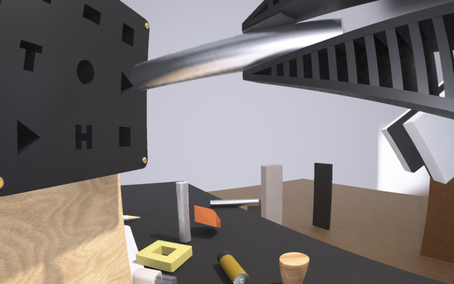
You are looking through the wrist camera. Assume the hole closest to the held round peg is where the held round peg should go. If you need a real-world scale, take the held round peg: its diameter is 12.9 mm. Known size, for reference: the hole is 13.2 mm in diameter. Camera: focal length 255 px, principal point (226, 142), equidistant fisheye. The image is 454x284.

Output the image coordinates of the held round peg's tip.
(140, 77)
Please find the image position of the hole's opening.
(85, 72)
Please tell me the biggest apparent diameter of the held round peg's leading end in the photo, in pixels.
27 px
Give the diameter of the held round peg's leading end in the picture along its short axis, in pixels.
21 px
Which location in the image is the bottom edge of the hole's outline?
(87, 84)
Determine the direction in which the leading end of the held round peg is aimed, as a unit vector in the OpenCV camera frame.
[-0.84, 0.00, 0.54]
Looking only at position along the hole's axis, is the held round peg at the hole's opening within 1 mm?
no
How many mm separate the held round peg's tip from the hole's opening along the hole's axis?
32 mm
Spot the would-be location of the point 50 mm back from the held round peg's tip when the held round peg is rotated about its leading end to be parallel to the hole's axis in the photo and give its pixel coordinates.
(247, 64)
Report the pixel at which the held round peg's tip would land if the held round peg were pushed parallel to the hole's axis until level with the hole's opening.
(92, 85)
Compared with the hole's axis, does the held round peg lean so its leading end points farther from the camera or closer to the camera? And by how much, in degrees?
farther, 18°
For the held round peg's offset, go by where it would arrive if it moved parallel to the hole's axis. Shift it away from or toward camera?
Toward
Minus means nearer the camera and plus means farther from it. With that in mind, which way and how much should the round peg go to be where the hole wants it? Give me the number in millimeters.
-3 mm
